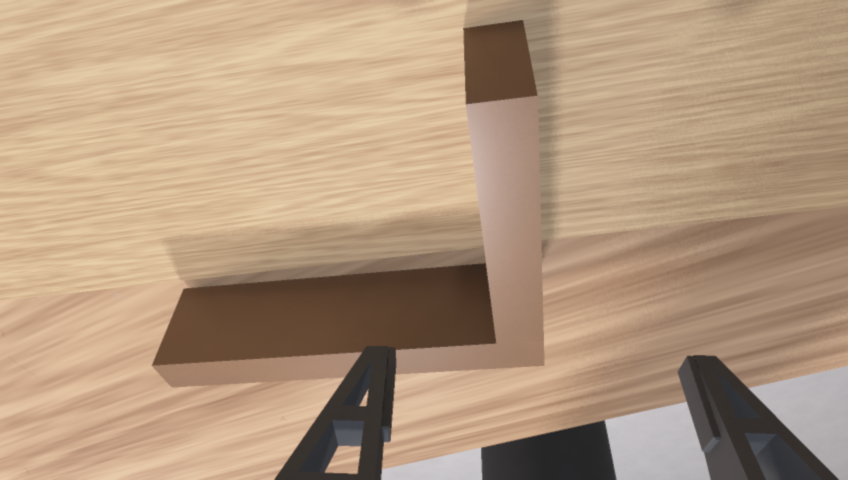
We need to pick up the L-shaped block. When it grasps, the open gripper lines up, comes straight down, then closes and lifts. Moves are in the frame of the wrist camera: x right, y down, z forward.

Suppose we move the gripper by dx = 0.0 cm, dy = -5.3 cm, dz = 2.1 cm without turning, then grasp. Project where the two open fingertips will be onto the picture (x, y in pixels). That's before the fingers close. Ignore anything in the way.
(399, 130) and (643, 135)

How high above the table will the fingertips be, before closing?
1.0 cm

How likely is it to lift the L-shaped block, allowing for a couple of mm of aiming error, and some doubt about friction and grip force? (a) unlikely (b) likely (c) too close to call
b

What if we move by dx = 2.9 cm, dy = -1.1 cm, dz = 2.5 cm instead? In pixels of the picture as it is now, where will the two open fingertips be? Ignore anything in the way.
(510, 293) and (748, 299)

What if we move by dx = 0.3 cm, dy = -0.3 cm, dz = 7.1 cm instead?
(414, 304) and (596, 309)

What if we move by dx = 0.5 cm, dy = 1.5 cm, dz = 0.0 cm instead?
(417, 424) and (702, 432)
